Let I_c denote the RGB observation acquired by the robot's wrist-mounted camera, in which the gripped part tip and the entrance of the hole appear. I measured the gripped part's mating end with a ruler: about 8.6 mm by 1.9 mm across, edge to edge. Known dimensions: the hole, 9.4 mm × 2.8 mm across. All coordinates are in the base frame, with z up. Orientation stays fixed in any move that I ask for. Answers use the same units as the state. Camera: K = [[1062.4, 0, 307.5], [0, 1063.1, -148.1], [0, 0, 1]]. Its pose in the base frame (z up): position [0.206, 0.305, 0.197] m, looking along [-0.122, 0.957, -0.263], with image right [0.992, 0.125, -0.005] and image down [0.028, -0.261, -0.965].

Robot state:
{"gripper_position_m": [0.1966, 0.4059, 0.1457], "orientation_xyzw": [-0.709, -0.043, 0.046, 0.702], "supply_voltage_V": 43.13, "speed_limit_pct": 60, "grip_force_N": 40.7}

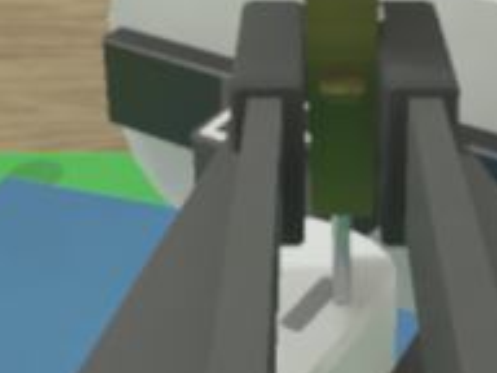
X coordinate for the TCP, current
0.1966
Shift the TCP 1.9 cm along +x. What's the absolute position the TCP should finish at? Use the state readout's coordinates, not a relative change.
[0.2156, 0.4059, 0.1457]
